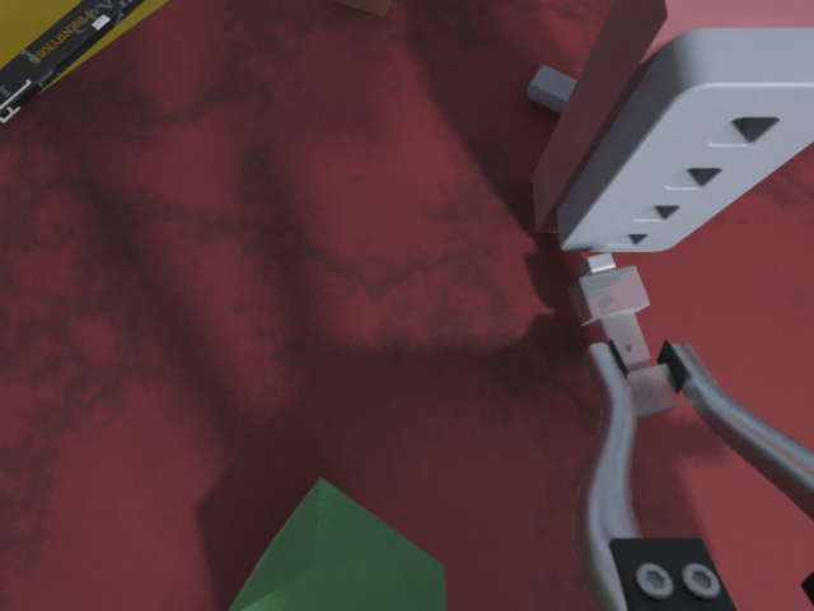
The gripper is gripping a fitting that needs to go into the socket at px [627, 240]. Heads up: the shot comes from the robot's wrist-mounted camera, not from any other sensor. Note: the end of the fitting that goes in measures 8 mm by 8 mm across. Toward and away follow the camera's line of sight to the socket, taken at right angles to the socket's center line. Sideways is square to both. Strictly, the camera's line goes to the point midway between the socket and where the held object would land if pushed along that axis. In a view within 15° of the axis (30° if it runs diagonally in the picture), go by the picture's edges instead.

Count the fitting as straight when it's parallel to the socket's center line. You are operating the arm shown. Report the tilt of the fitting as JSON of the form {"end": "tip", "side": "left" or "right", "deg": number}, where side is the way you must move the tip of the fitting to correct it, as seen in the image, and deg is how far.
{"end": "tip", "side": "right", "deg": 12.2}
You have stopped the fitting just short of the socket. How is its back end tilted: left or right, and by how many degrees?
Right, 12.2°
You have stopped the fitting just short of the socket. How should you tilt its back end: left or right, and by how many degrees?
Left, 12.2°
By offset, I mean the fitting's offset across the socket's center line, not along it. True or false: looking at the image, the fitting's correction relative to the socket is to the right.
True
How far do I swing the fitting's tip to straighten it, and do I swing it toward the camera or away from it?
6.7°, away from the camera
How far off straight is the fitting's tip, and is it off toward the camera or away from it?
6.7°, toward the camera
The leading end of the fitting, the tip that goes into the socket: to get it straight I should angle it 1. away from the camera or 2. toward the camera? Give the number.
1
